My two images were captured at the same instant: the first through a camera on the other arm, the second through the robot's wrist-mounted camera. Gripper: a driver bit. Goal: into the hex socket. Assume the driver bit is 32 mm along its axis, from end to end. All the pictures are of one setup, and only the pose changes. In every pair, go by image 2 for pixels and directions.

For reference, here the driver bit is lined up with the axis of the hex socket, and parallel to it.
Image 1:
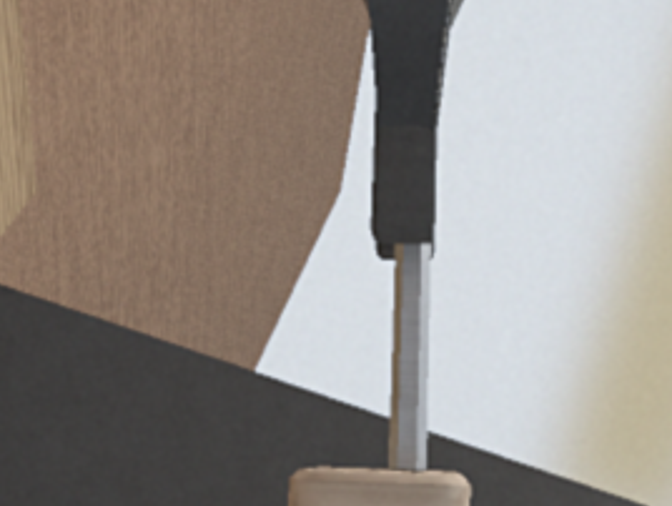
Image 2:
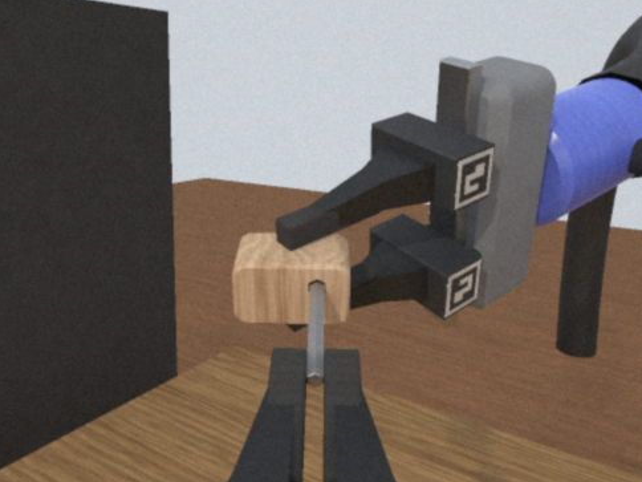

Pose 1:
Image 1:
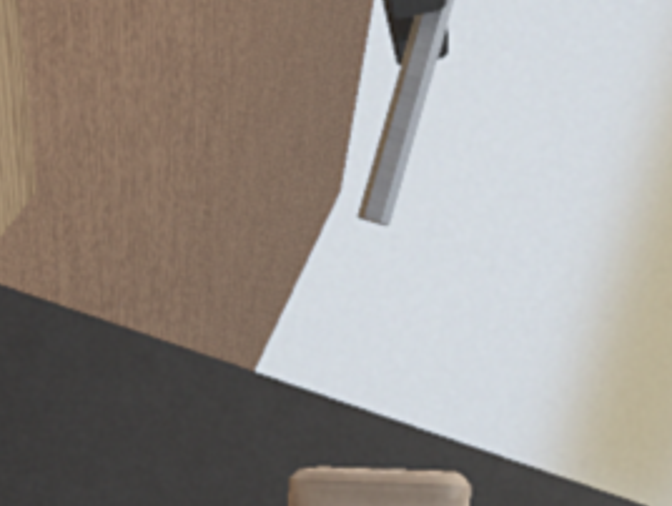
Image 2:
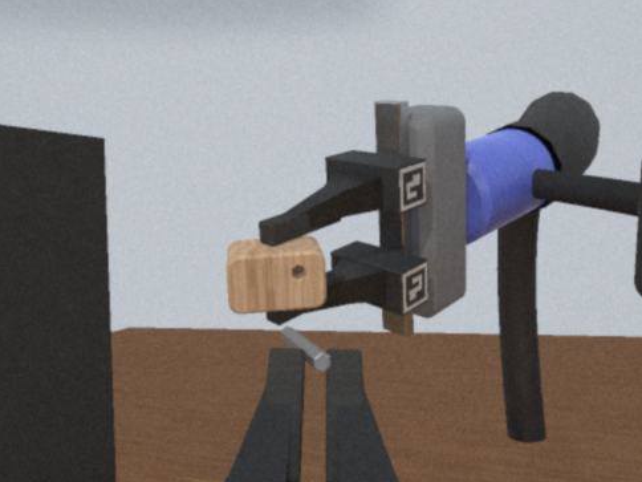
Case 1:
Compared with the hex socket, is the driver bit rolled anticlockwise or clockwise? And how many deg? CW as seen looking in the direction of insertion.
Anticlockwise, 2°

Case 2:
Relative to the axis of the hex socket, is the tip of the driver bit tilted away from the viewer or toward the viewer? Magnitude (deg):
Away, 13°

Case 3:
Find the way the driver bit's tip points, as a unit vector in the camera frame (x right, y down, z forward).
[-0.28, 0.08, 0.96]

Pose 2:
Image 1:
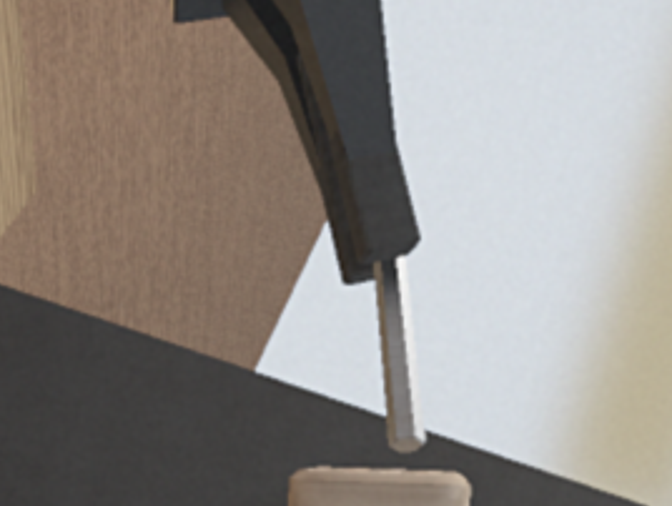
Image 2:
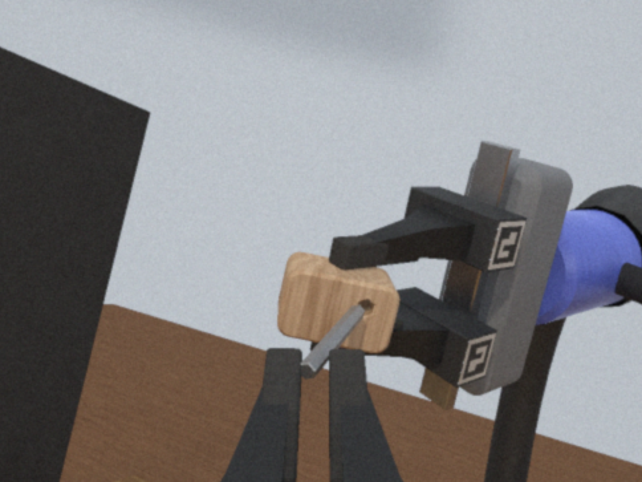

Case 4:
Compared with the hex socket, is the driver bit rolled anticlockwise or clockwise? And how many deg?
Clockwise, 1°

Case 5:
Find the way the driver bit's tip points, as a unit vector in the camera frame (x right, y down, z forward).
[0.40, -0.17, 0.90]

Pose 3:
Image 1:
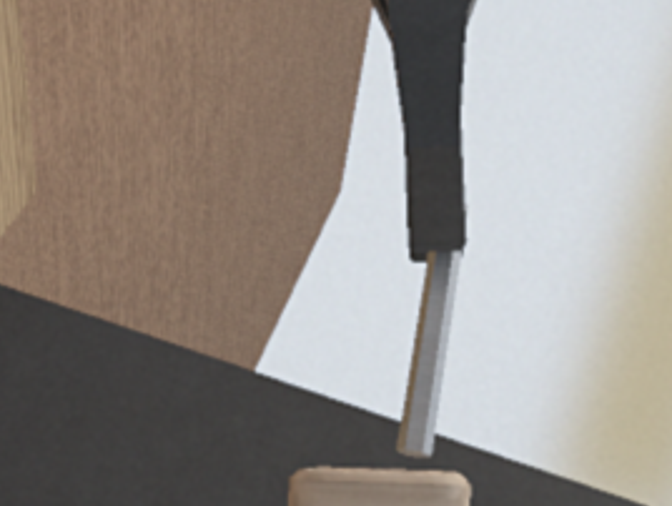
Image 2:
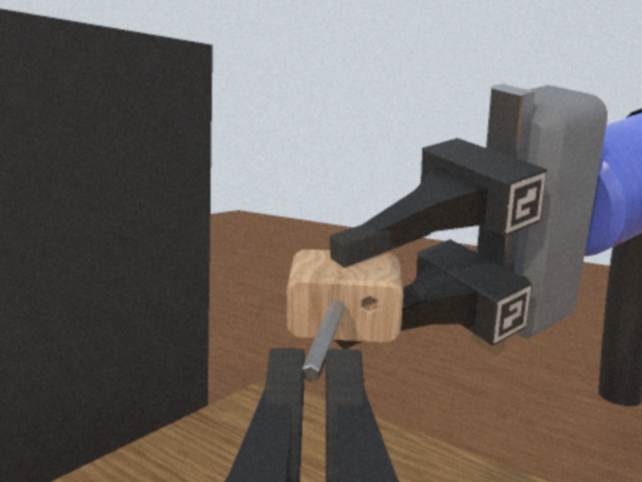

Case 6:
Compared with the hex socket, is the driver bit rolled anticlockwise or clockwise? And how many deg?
0°

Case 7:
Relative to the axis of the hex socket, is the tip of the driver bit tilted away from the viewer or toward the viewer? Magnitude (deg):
Away, 8°

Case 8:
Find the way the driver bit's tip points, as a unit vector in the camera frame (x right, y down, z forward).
[0.21, -0.21, 0.95]

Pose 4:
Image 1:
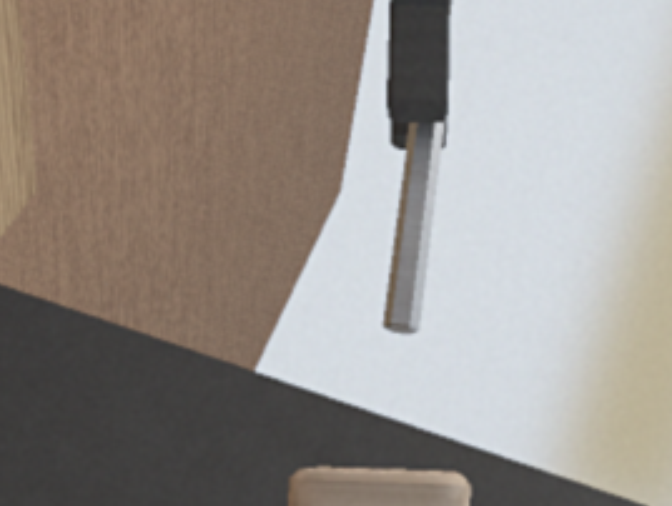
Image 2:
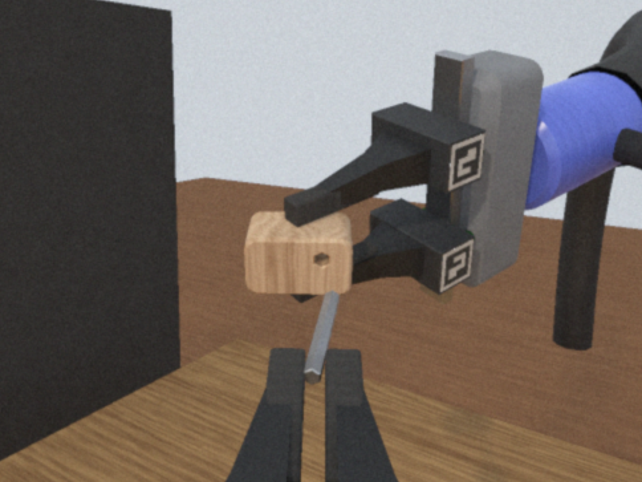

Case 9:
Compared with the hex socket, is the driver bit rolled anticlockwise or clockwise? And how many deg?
0°

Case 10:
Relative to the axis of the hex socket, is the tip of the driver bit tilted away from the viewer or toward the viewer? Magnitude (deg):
Away, 6°

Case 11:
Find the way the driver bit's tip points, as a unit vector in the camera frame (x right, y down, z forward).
[0.16, -0.31, 0.94]
